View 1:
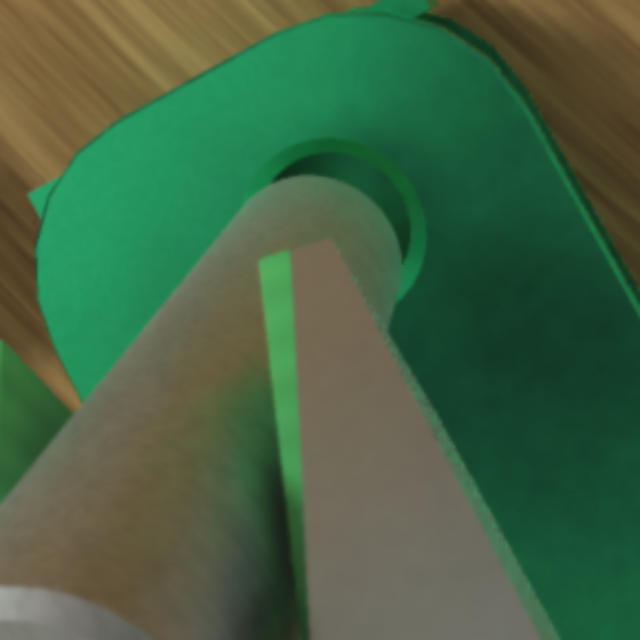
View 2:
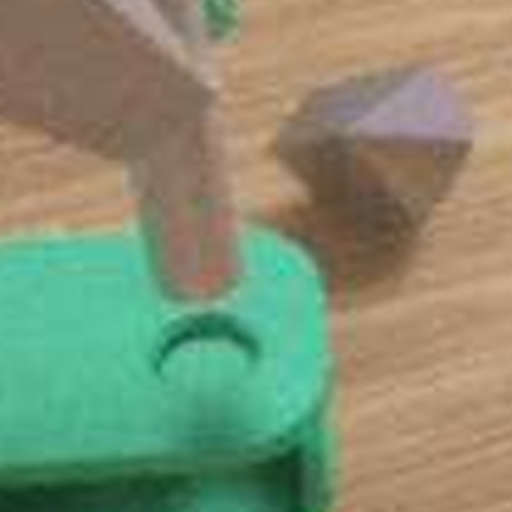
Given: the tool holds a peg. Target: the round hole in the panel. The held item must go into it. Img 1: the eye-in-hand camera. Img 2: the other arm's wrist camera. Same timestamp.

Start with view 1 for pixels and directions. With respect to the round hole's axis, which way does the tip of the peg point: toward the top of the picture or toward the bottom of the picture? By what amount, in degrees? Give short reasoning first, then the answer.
Tip at (313,259)
50 mm back along its center line: (148,577)
If it were straight, that would be at (150,495)
The difference has a component of 83.7 px toward the bottom of the picture
At about 21.98 px/mm, that's 83.7 / 21.98 = 3.8 mm
Its tail end leans asin(3.8 / 50) = 4° that way, so its tip points toward the top of the picture
So: Up, 4 deg
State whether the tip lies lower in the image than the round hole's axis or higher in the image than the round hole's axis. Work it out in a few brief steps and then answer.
Tip at (313,259), round hole at (330,231)
Gap along the axis ≈ 16.2 mm
Pushed straight in, it lands at (339,223)
Its miss has a component of 9.0 px toward the top of the picture
Scale that way ≈ 10.61 px/mm
Offset = 9.0 / 10.61 = 0.8 mm
So: Higher
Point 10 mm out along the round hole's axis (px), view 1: (315,253)
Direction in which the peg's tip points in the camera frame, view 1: [0.25, -0.12, 0.96]
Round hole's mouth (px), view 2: (204,351)
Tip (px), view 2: (199,278)
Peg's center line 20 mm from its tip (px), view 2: (179,172)
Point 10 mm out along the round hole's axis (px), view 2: (199,303)
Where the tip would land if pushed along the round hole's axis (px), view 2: (207,355)
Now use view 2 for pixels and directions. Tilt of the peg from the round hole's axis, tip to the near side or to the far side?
Near side
